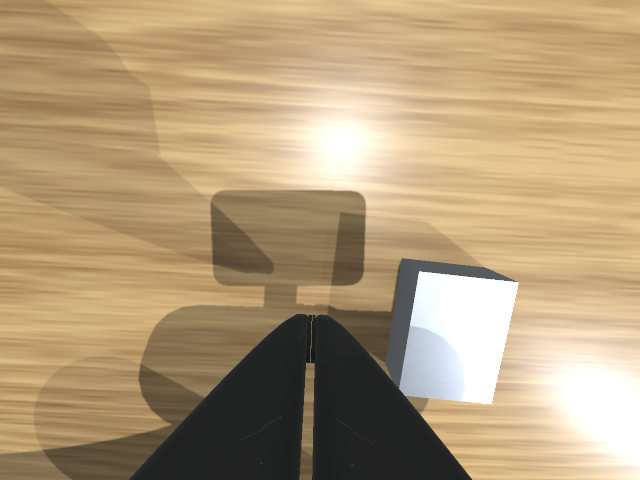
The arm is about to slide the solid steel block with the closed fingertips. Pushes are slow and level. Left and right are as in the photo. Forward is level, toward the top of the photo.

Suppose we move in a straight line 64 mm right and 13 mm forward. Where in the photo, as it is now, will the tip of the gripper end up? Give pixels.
[471, 286]

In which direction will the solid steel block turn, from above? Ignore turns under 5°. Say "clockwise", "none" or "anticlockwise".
clockwise

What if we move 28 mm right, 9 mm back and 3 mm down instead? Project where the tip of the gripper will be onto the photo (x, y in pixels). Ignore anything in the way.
[380, 338]
